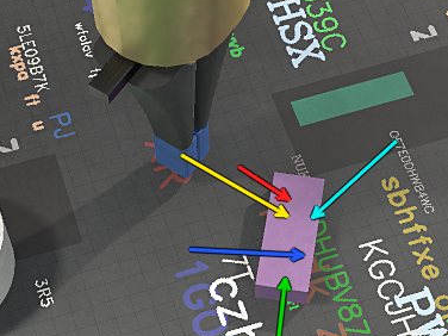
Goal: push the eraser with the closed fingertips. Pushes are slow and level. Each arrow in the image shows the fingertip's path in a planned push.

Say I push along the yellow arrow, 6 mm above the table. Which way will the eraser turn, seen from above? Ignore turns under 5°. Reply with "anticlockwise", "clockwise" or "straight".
clockwise
